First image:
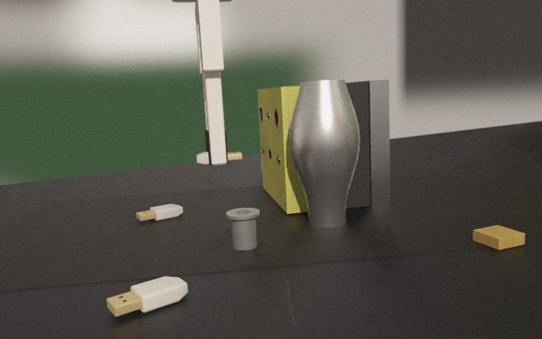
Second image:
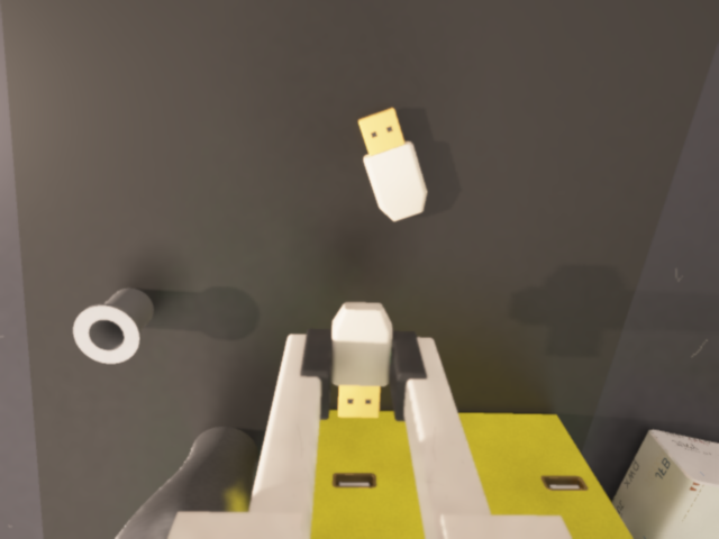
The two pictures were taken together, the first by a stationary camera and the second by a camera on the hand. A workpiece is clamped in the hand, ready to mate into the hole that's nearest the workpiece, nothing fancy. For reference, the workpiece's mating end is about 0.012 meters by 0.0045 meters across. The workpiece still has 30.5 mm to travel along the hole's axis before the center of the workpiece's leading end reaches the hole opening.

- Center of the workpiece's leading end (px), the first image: (241,155)
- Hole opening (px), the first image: (278,160)
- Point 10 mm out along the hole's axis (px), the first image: (266,161)
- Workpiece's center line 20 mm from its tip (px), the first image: (216,157)
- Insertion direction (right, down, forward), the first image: [0.98, -0.08, 0.18]
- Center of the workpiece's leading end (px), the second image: (358,413)
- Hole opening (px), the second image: (354,480)
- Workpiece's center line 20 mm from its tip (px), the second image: (361,354)
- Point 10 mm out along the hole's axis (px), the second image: (355,455)
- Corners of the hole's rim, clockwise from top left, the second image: (335,474), (373,475), (373,486), (335,485)
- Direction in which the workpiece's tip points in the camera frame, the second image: [-0.04, 0.94, 0.34]
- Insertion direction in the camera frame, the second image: [-0.05, 0.94, 0.34]
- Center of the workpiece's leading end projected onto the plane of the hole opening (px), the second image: (354,494)
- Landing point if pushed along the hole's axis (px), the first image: (278,152)
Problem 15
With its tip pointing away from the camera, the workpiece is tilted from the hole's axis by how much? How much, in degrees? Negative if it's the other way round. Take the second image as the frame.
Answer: 0
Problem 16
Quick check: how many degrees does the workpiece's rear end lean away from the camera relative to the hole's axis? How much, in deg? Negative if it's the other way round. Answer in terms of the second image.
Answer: 0
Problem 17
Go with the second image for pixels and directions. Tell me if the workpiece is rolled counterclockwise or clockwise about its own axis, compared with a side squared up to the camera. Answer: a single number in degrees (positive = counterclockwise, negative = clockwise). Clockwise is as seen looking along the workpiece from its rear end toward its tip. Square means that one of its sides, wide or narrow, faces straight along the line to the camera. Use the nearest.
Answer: 3
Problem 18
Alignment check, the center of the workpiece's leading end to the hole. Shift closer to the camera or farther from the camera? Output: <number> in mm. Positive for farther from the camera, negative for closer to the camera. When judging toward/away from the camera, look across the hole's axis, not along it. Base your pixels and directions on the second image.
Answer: 6.3
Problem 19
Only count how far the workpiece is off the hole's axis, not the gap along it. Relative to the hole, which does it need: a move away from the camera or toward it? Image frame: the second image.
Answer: away
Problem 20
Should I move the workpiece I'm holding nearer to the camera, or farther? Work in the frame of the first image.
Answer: I should move it farther.
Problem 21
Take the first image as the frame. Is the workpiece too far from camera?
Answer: No
